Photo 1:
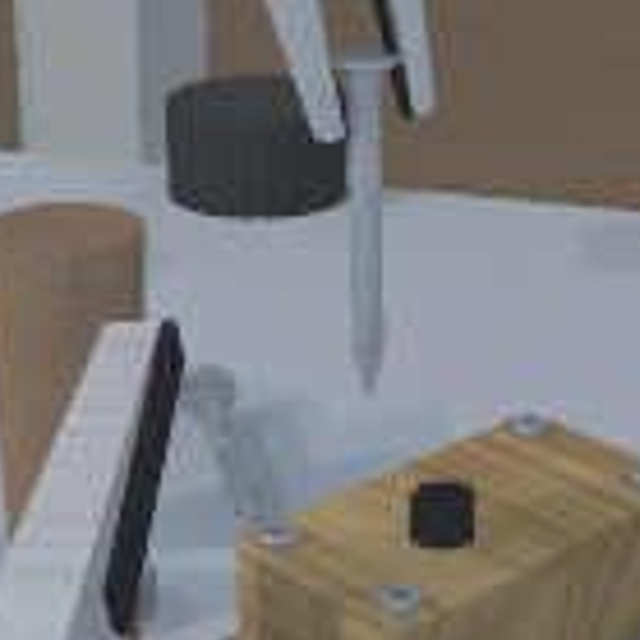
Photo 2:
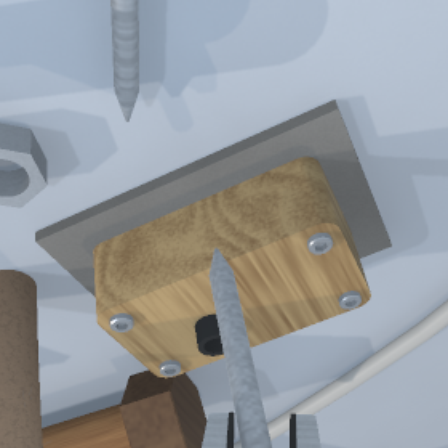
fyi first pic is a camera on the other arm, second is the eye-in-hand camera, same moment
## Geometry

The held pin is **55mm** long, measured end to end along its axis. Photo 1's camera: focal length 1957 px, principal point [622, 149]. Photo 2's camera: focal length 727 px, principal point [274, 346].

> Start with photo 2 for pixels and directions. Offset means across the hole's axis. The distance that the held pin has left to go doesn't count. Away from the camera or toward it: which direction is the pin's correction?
Away from the camera.
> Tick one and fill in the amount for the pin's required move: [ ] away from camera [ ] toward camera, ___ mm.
Away from camera, 35.8 mm
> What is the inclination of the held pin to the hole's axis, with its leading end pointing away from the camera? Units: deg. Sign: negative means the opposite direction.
5
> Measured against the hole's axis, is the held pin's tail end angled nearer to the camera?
yes
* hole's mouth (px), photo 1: [443, 494]
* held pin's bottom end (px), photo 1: [368, 395]
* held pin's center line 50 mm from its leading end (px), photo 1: [363, 87]
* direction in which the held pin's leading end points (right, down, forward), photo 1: [-0.01, 0.98, 0.21]
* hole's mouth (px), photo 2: [216, 345]
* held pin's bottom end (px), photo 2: [216, 249]
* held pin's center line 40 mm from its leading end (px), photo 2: [248, 403]
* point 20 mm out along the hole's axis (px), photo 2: [227, 414]
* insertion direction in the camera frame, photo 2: [-0.18, -0.82, 0.55]
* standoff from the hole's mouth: 0.2 mm
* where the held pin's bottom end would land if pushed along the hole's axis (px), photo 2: [216, 248]
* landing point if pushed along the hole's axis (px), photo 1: [368, 396]
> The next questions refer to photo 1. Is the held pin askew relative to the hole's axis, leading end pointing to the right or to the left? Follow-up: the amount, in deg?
right, 1 degree
